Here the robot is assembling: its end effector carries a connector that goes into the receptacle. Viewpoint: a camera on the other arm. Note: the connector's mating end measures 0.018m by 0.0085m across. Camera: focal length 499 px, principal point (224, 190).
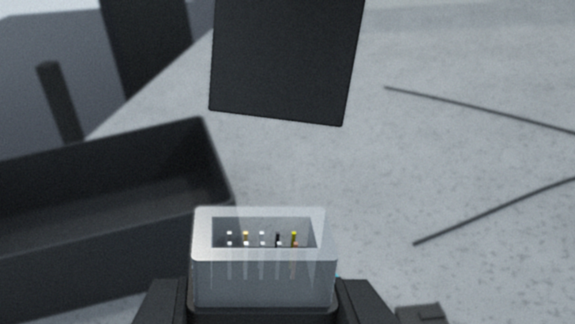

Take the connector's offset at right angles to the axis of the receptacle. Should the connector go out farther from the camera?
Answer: Yes

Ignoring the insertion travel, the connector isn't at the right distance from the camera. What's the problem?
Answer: It's too close to the camera.

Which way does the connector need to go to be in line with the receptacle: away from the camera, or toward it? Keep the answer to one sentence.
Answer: It needs to go away from the camera.

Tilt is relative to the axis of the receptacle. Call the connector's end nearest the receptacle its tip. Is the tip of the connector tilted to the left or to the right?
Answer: The tip is tilted to the left.

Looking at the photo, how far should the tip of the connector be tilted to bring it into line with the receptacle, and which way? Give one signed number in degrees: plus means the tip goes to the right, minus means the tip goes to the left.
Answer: 3.5°

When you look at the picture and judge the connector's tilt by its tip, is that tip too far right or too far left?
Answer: The tip is too far left.

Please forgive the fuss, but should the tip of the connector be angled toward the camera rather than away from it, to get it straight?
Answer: No

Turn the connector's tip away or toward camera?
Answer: away

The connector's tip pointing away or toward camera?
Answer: toward

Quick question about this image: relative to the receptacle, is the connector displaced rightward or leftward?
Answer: It's displaced rightward.
